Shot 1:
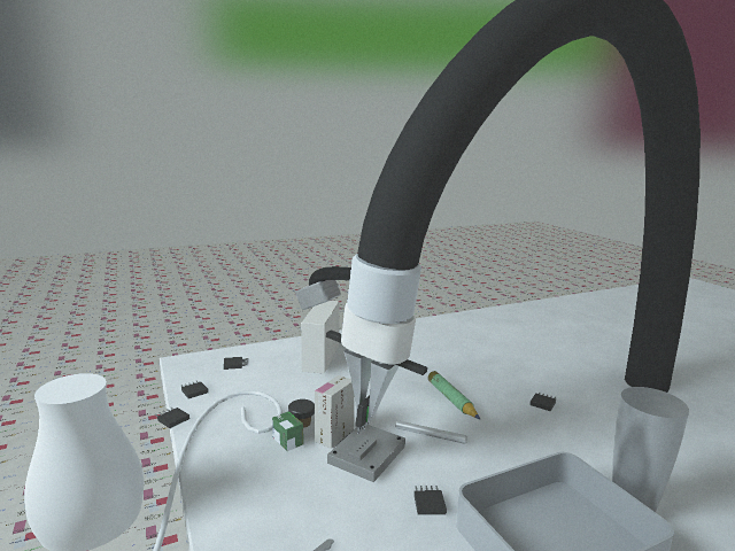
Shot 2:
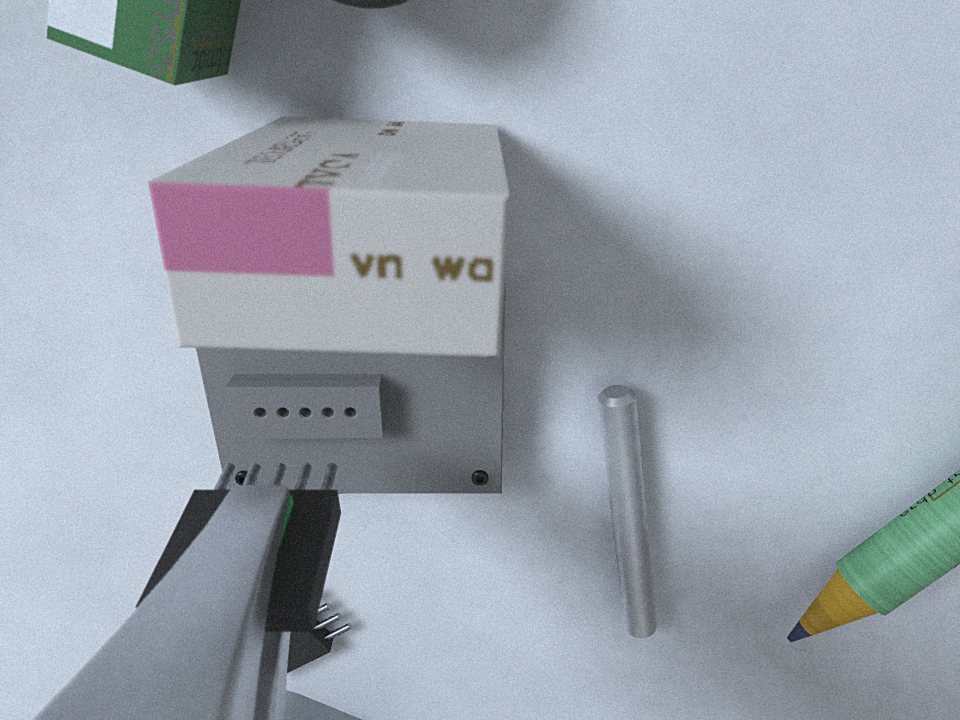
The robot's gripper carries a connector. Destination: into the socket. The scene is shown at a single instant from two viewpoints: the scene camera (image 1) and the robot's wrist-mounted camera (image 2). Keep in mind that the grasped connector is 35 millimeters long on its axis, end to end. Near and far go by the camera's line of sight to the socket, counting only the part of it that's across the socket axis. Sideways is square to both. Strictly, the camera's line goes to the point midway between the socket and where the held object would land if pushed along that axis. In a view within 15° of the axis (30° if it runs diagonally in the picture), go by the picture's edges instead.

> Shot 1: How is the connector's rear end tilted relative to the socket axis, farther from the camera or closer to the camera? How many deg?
3° closer

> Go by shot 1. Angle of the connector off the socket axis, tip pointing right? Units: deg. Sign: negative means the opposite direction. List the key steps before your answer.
Tip at (363, 428)
30 mm back along its center line: (366, 404)
If it were straight, that would be at (363, 402)
The difference has a component of 2.8 px right
At about 0.98 px/mm, that's 2.8 / 0.98 = 2.9 mm
Its rear end leans asin(2.9 / 30) = 6° that way, so its tip points left
Final answer: -6
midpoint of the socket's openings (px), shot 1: (363, 445)
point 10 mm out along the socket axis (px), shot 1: (363, 437)
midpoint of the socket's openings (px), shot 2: (305, 413)
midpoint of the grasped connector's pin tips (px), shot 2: (281, 466)
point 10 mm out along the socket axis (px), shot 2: (294, 437)
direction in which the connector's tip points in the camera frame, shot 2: [0.00, -0.55, 0.84]
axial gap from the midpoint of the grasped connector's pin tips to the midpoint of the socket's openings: 20.4 mm
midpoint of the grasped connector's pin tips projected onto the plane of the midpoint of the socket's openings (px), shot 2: (305, 413)
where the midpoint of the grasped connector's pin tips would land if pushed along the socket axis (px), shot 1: (362, 445)
